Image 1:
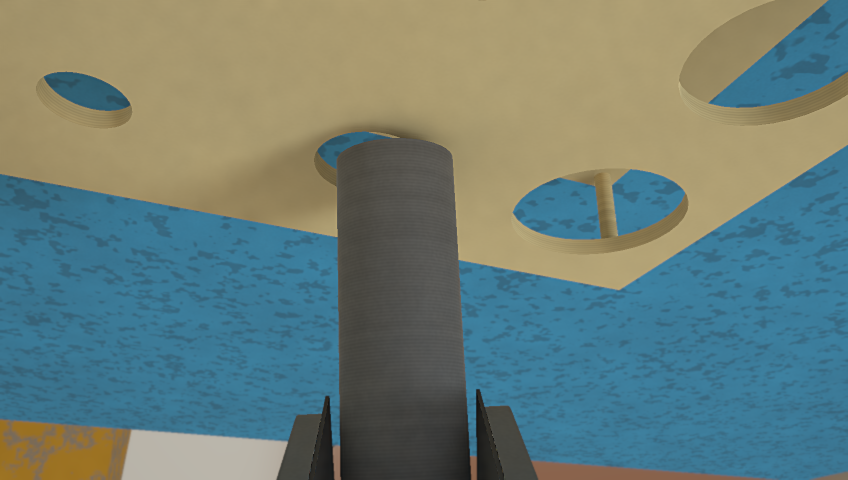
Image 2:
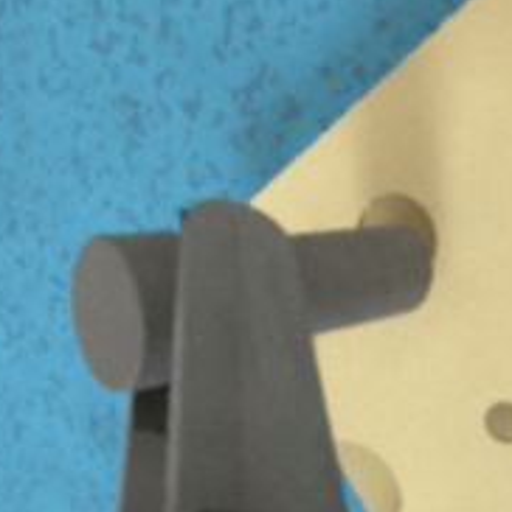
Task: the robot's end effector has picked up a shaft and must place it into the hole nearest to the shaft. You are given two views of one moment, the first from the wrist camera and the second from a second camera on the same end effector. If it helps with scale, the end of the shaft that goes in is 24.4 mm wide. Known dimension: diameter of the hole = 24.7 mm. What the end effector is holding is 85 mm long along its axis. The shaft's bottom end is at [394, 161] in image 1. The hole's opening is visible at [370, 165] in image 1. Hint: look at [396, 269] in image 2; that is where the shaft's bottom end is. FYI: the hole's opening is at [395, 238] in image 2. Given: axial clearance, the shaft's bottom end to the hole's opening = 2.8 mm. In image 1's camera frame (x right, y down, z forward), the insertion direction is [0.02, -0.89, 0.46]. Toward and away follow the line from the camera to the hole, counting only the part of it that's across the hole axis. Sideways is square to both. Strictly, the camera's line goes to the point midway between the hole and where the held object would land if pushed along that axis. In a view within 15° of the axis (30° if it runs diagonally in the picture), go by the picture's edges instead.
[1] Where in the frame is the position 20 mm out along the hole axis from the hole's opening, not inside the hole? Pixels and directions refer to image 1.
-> [365, 246]
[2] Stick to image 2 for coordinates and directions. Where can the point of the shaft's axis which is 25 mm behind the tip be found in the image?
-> [329, 280]
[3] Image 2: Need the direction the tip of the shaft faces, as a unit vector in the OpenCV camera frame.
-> [0.80, -0.04, 0.60]
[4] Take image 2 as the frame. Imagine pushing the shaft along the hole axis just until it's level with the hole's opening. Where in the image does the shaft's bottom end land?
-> [401, 267]
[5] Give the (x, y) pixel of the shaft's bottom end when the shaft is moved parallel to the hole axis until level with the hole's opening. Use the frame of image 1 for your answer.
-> [395, 150]
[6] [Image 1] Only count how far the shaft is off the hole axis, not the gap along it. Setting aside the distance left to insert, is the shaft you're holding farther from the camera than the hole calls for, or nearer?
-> Nearer
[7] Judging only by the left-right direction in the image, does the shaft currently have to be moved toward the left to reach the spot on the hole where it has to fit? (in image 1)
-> Yes
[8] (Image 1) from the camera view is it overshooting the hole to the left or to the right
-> to the right
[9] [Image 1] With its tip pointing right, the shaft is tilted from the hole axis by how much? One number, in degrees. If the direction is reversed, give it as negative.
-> -4
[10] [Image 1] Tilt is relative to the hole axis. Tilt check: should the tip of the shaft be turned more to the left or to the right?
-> right
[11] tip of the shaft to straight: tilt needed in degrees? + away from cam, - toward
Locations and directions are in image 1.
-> +12°
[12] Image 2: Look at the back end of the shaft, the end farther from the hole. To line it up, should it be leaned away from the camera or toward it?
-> Toward it
